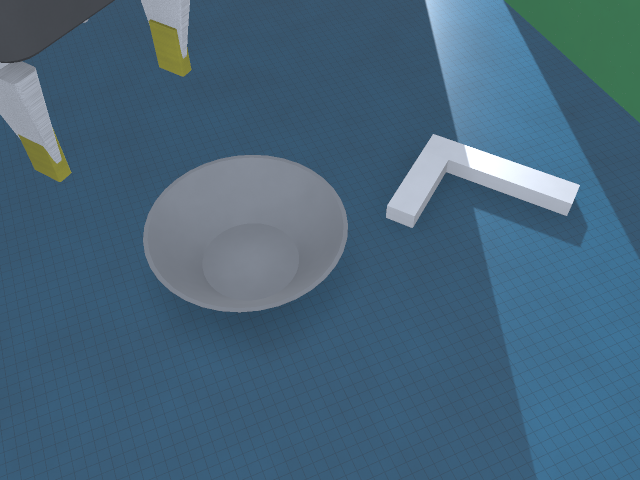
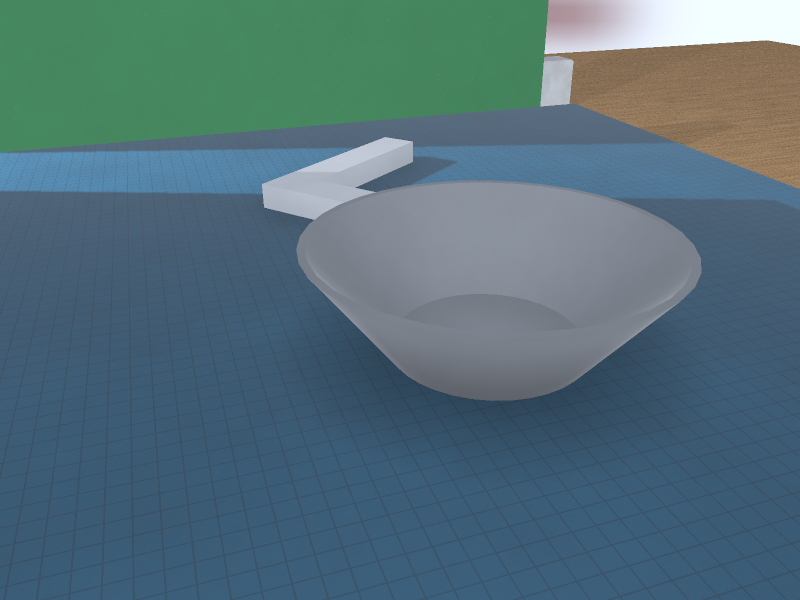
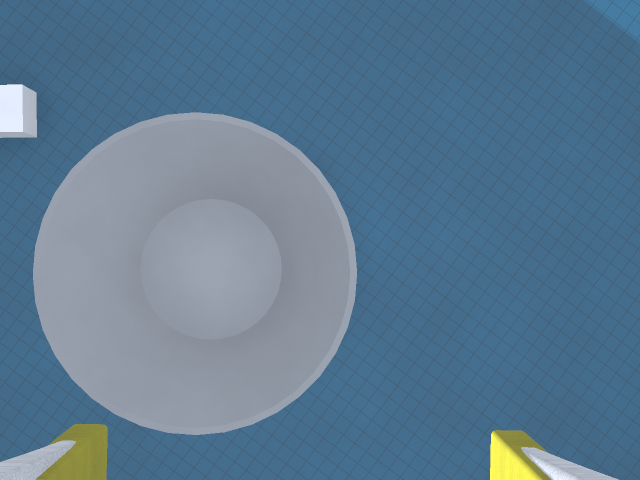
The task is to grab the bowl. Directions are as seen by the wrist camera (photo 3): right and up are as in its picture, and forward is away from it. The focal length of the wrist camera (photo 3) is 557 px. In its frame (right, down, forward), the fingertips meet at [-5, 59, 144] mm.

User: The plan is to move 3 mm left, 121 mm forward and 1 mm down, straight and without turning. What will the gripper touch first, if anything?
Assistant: Nothing
